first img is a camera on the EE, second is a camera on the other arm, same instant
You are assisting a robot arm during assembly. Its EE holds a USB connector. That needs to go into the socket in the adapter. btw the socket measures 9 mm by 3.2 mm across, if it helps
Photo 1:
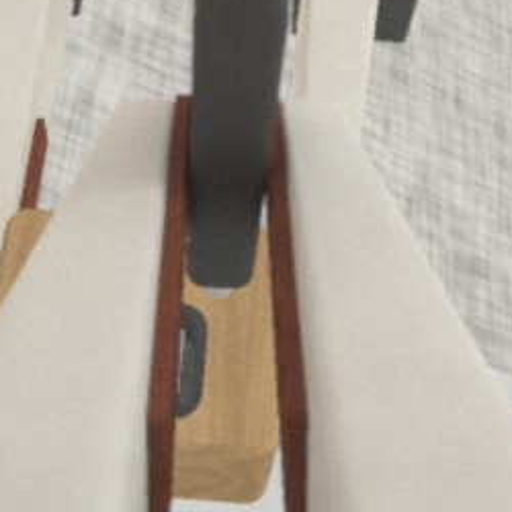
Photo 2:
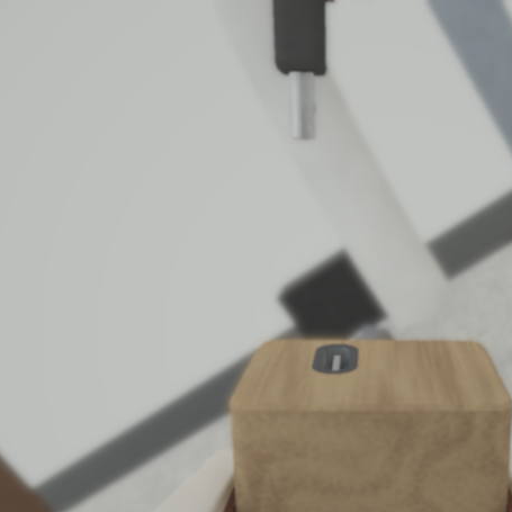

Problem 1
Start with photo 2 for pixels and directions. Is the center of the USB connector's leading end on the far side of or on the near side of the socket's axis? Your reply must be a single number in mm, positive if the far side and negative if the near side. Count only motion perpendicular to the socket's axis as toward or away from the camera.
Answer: -0.6
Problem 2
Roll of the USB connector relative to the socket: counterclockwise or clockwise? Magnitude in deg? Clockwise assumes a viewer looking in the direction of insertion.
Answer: Counterclockwise, 3 degrees
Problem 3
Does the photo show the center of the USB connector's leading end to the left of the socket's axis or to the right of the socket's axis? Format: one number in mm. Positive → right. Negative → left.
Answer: -3.3
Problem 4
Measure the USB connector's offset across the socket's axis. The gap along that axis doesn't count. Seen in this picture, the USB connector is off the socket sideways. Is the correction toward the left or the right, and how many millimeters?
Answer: Toward the right, 3.3 mm
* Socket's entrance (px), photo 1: (177,359)
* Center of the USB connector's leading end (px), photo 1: (219,251)
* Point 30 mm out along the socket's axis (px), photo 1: (180,238)
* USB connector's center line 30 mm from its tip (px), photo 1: (233,66)
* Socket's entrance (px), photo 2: (336,358)
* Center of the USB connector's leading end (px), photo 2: (304,139)
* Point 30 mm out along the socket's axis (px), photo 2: (332,104)
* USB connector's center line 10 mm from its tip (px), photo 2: (301,42)
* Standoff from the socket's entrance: 26.2 mm
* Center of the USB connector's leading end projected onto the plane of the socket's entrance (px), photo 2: (309,360)
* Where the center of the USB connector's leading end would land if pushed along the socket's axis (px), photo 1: (210,354)
